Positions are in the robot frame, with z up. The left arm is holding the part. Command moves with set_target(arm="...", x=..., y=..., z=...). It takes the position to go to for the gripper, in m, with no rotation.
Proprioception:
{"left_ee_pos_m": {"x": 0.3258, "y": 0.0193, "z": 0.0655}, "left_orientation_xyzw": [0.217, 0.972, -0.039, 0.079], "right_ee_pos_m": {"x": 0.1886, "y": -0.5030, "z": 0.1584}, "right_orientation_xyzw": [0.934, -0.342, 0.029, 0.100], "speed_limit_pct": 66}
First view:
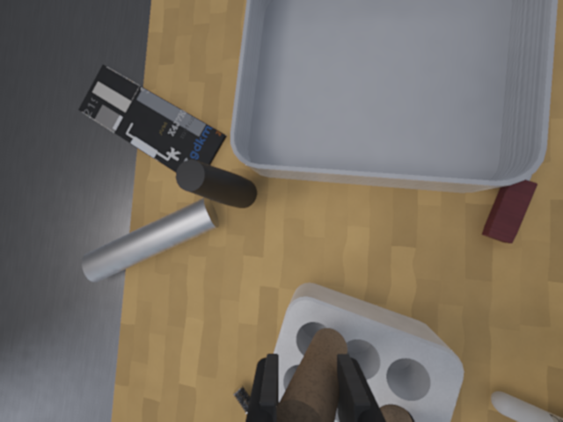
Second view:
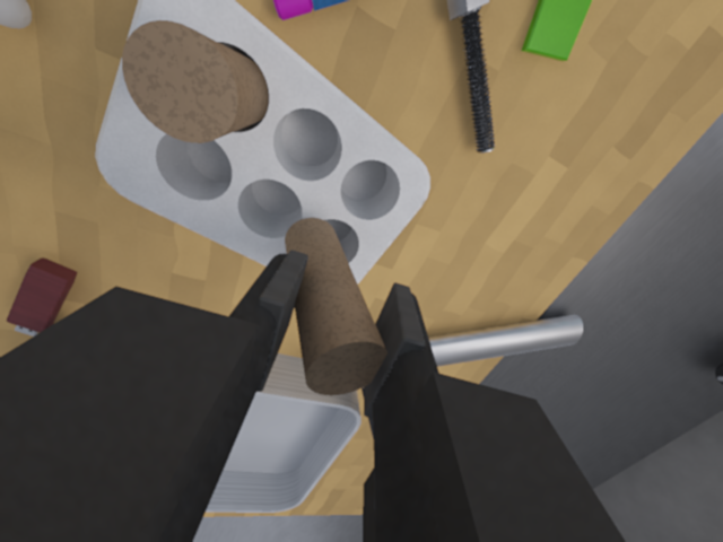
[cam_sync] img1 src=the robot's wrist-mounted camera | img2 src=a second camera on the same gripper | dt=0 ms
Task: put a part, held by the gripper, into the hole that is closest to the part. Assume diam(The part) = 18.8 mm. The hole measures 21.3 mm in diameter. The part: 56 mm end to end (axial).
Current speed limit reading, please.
66%

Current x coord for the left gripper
0.3258 m

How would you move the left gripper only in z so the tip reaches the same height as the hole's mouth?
set_target(arm="left", x=0.3258, y=0.0193, z=0.0636)
